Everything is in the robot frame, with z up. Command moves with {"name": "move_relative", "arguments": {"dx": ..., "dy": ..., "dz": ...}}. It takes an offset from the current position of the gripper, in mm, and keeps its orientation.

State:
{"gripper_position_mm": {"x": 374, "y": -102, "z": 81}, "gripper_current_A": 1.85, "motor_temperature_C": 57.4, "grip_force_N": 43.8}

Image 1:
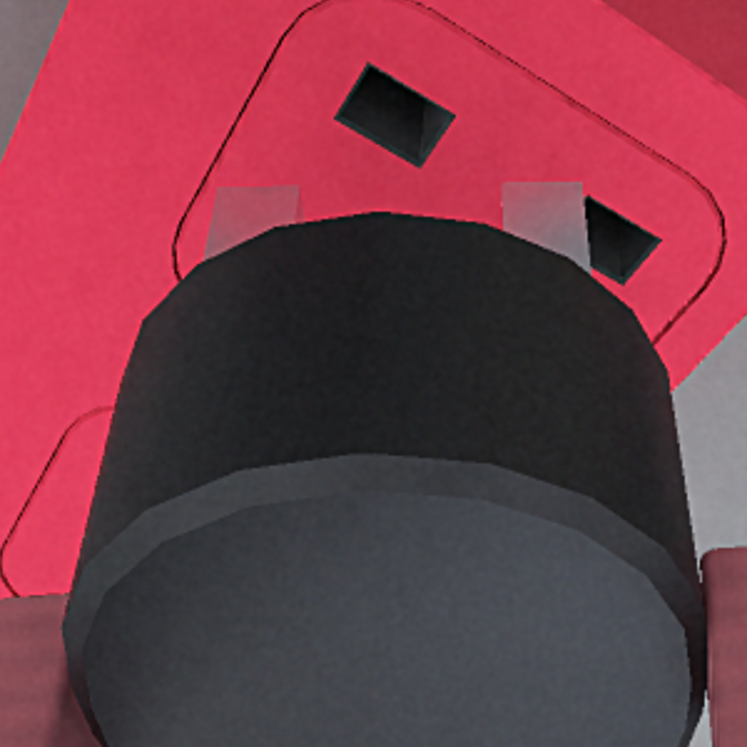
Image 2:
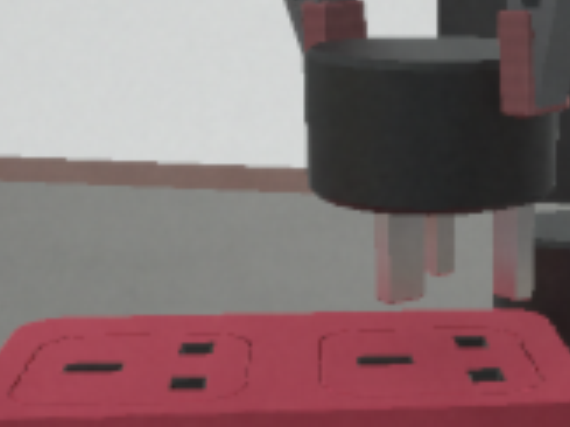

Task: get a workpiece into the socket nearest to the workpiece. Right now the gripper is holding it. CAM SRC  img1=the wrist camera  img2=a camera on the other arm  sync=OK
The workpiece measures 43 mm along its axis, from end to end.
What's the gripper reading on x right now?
374
